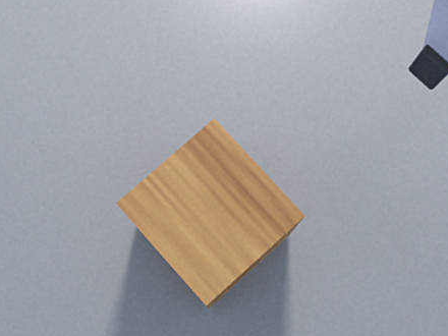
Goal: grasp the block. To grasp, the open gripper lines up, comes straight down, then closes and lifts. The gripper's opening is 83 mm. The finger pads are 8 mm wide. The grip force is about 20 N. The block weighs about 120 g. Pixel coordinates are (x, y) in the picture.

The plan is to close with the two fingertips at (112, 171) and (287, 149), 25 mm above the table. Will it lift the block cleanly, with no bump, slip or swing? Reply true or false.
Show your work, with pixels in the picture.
Way in: clear.
The fingers overlap it by 46 mm from their tips.
They meet a corner or a slope.
That's too steep for friction to hold.
Answer: false
